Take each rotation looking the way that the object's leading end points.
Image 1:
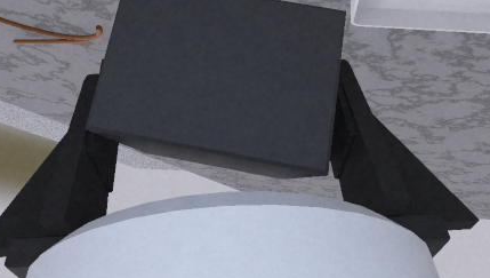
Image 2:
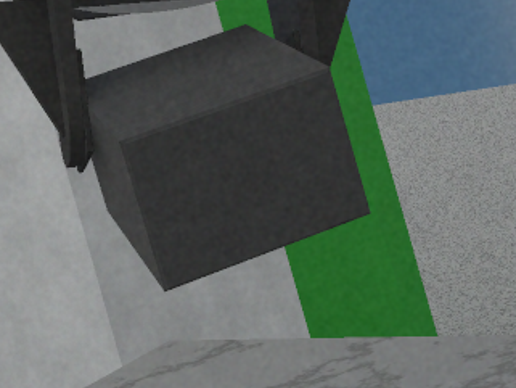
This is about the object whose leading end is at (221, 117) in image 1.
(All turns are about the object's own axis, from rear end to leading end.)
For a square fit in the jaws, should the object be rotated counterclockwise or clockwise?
Counterclockwise
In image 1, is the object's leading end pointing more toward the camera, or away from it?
Away
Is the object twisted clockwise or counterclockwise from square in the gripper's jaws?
Clockwise
